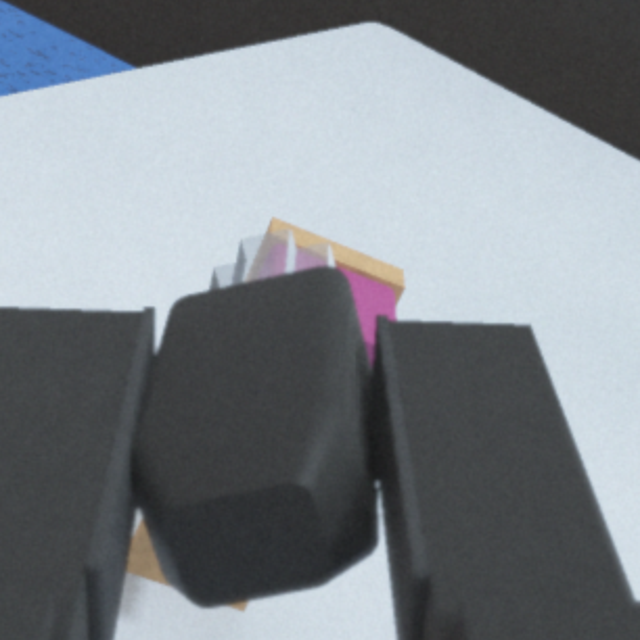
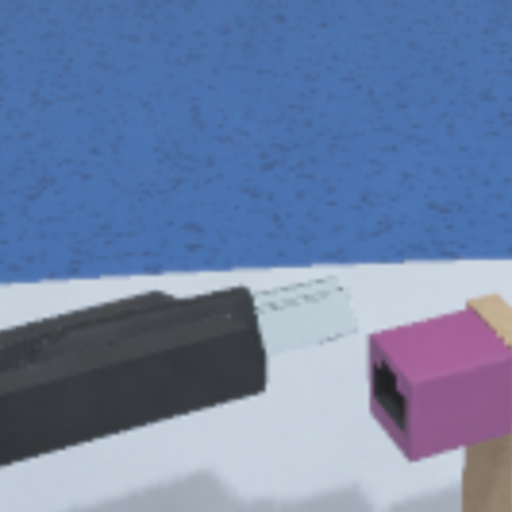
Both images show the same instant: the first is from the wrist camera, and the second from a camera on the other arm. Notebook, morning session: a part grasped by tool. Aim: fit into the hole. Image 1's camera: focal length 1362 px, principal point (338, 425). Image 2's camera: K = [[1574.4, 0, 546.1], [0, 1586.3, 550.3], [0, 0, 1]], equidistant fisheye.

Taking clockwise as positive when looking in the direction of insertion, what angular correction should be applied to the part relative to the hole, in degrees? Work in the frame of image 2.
37°

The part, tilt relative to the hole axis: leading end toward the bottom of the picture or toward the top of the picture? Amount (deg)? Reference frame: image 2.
down, 2 degrees
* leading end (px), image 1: (279, 284)
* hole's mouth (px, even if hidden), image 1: (308, 387)
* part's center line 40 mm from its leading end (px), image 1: (255, 487)
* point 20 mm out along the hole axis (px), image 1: (304, 486)
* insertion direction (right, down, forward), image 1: [0.00, -0.49, 0.87]
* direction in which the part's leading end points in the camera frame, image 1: [0.01, -0.46, 0.89]
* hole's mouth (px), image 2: (389, 398)
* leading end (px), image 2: (341, 314)
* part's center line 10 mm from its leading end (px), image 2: (279, 328)
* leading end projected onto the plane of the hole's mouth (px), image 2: (366, 307)
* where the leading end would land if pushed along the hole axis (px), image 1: (281, 267)
